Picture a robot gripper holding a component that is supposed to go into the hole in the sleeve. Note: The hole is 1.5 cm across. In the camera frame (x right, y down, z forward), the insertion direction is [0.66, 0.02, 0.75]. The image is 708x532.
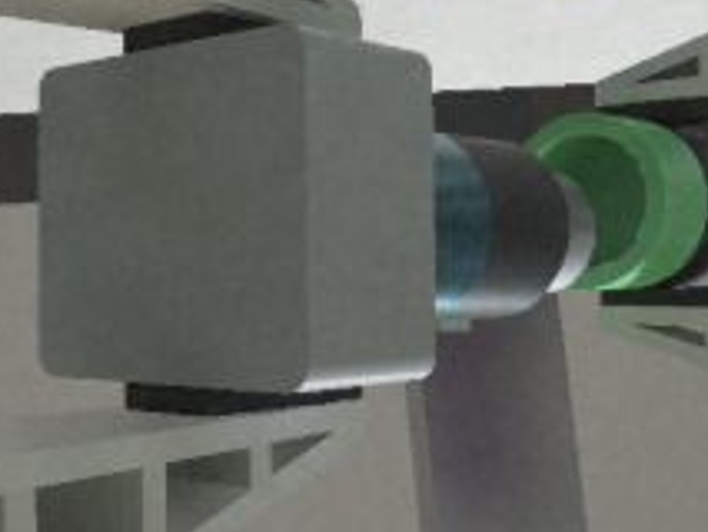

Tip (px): (542, 231)
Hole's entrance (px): (581, 200)
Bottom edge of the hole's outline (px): (577, 267)
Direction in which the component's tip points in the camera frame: [0.66, 0.02, 0.75]
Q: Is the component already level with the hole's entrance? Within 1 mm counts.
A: No
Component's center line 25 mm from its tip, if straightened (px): (402, 225)
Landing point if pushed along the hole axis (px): (578, 232)
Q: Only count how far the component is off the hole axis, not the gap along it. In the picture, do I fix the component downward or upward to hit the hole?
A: Fix it upward in the picture.
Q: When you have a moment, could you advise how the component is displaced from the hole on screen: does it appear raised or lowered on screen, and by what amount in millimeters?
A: Lowered, 3.6 mm
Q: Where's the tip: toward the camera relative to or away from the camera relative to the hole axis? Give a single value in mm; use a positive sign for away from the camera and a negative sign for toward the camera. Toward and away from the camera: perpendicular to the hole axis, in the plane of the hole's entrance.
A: 0.1
